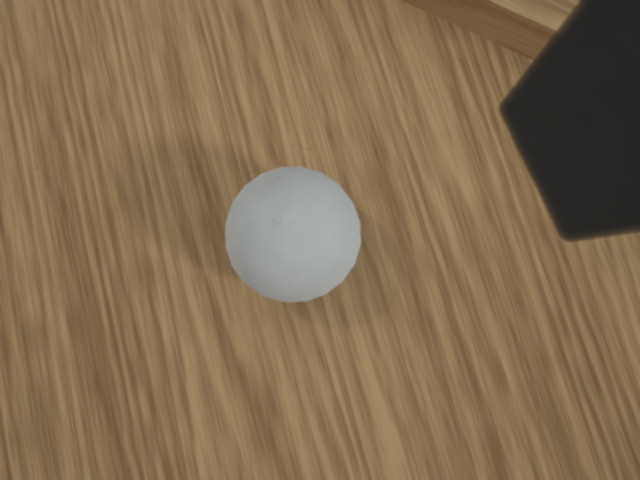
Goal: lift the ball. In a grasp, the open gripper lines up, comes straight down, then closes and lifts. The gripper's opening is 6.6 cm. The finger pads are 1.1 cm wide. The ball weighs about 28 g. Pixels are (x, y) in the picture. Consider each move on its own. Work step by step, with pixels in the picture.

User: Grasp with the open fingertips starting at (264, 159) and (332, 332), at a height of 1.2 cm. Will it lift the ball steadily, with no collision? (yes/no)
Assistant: Way in: clear.
The fingers overlap it by 3.2 cm from their tips.
Width at the pads: 4.4 cm
Once gripped, the pads press on it head-on.
Weight: about 28 g
Center of mass: (293, 234), 0.1 cm horizontally from the middle of where it's gripped
The pads can hold that.
Answer: yes

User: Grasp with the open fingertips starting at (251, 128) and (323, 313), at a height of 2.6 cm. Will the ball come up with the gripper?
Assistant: Way in: clear.
The fingers overlap it by 1.8 cm from their tips.
Width at the pads: 4.2 cm
Once gripped, the pads press on it about 10° from head-on.
Weight: about 28 g
Center of mass: (293, 234), 0.0 cm horizontally from the middle of where it's gripped
The pads can hold that.
Answer: Yes

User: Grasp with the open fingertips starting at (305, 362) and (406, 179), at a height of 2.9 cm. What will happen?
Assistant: Way in: clear.
The fingers overlap it by 0.5 cm from their tips.
They only catch its edge, so the first finger pushes it aside.
Answer: A finger catches its edge, and pushes it aside.

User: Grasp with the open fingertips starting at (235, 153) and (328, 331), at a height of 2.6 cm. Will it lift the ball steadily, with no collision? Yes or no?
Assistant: Way in: clear.
The fingers overlap it by 1.8 cm from their tips.
Width at the pads: 4.2 cm
Once gripped, the pads press on it about 10° from head-on.
Weight: about 28 g
Center of mass: (293, 234), 0.4 cm horizontally from the middle of where it's gripped
The pads can hold that.
Answer: Yes
